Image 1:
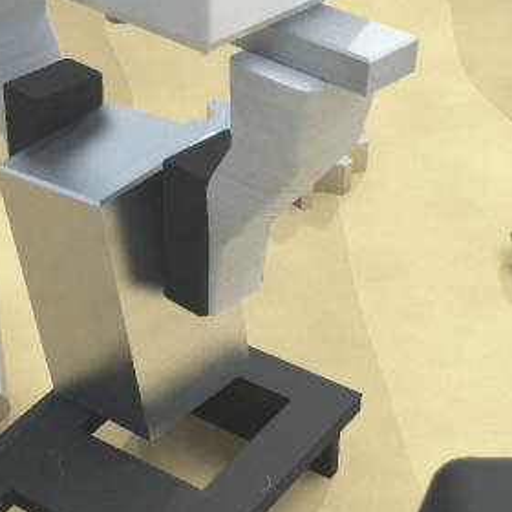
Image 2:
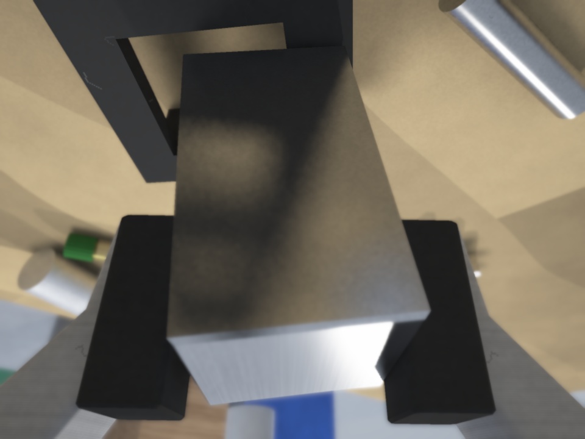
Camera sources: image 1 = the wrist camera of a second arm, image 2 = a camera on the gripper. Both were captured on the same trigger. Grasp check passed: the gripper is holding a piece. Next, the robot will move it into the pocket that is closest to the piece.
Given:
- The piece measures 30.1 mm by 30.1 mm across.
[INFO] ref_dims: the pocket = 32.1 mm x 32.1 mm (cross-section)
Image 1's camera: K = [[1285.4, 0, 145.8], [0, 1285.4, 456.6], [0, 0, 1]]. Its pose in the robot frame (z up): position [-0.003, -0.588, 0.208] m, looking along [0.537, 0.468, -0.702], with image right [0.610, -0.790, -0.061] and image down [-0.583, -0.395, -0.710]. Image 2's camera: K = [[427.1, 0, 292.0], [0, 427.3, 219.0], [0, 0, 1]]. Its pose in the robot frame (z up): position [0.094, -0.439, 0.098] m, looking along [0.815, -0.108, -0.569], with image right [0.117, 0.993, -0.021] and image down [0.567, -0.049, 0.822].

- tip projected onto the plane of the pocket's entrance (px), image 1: (152, 389)
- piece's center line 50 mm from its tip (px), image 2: (294, 335)
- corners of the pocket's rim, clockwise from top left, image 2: (115, 39), (282, 22), (300, 147), (173, 155)

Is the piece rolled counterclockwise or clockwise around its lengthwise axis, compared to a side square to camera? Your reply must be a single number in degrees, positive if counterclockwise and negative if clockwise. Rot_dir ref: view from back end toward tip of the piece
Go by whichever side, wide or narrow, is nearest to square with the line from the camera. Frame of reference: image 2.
-3.6

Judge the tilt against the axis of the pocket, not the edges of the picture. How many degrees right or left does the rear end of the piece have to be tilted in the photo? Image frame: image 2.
7.5° left.

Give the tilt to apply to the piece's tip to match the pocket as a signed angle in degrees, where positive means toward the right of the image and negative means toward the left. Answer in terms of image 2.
+7.5°
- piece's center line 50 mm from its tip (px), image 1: (108, 171)
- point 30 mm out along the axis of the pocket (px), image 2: (199, 212)
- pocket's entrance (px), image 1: (185, 413)
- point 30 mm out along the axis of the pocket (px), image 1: (179, 300)
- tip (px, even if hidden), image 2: (267, 111)

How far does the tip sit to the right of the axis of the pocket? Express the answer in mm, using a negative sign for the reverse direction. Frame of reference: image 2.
10.5
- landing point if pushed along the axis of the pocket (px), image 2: (268, 104)
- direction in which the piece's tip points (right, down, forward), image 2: [-0.11, -0.81, 0.58]
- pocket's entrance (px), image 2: (219, 99)

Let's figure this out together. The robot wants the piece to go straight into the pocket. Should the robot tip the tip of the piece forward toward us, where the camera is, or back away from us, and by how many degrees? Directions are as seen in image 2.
Forward toward us, 2.4 degrees.

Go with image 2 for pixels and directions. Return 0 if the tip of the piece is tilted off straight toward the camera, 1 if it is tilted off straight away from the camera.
1
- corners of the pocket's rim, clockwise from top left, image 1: (78, 428), (170, 345), (291, 399), (202, 490)
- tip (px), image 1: (152, 381)

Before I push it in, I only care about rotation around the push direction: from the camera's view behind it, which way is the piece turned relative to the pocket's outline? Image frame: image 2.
Clockwise

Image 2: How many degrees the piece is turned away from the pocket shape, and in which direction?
7.6° clockwise

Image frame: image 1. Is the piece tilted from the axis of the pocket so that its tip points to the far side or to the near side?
near side

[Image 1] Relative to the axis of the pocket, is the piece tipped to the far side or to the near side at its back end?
far side
